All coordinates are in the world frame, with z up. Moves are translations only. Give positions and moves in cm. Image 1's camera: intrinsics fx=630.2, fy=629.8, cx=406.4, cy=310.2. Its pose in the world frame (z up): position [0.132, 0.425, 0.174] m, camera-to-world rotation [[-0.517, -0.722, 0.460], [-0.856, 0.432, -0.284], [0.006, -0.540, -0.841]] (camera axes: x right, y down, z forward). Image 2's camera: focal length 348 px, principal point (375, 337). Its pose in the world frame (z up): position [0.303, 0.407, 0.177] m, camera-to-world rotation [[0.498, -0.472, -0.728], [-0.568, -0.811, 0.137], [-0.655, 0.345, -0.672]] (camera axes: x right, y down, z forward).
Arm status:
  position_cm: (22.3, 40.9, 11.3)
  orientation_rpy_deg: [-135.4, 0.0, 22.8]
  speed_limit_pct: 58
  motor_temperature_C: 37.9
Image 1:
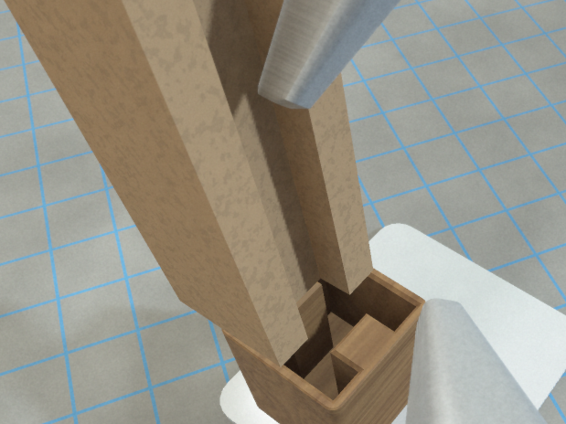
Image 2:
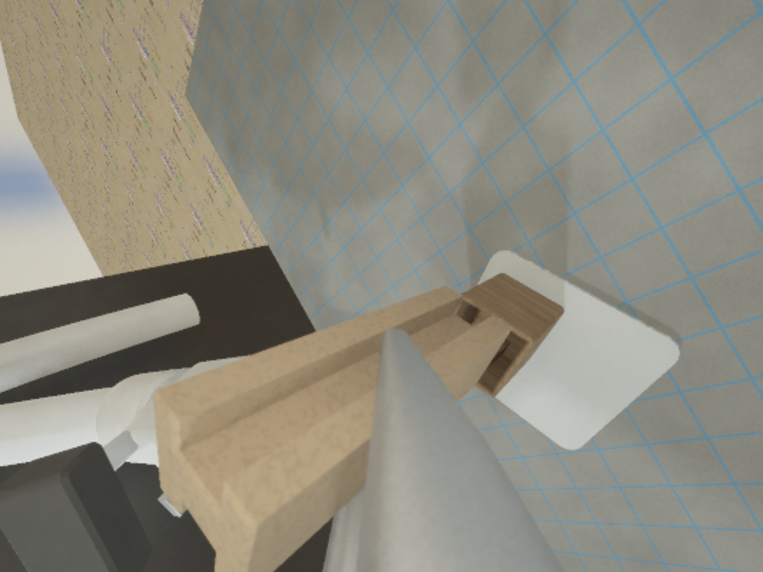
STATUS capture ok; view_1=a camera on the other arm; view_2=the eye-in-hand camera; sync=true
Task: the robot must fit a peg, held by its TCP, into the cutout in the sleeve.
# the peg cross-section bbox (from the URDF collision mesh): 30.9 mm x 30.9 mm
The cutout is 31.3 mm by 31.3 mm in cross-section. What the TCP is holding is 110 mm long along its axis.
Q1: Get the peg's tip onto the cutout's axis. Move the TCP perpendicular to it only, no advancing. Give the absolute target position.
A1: (21.8, 40.1, 11.3)
